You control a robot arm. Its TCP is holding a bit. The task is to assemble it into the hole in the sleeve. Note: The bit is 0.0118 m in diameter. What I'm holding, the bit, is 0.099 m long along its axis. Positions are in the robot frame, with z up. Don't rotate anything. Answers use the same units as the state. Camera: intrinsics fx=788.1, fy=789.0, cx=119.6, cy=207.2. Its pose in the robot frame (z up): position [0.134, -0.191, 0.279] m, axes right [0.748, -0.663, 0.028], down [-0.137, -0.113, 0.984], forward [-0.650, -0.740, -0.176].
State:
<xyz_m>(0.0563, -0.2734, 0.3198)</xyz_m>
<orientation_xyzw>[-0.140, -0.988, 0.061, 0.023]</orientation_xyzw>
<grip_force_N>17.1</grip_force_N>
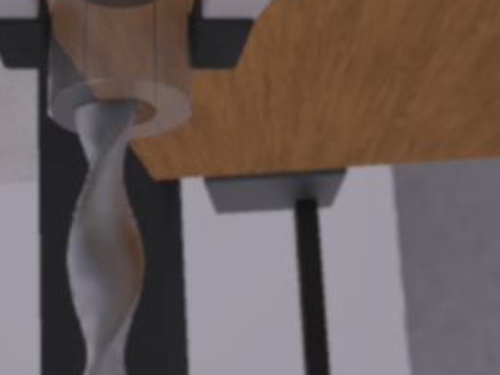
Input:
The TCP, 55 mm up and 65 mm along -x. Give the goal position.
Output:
(-0.0087, -0.2734, 0.3748)

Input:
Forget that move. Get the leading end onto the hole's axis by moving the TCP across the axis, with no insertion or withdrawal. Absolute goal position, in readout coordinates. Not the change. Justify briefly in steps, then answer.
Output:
Now at (0.0563, -0.2734, 0.3198)
Move by (0.0002, -0.0031, 0.0003)
x: 0.0563 + 0.0002 = 0.0565
y: -0.2734 - 0.0031 = -0.2765
z: 0.3198 + 0.0003 = 0.3201
Answer: (0.0565, -0.2765, 0.3201)
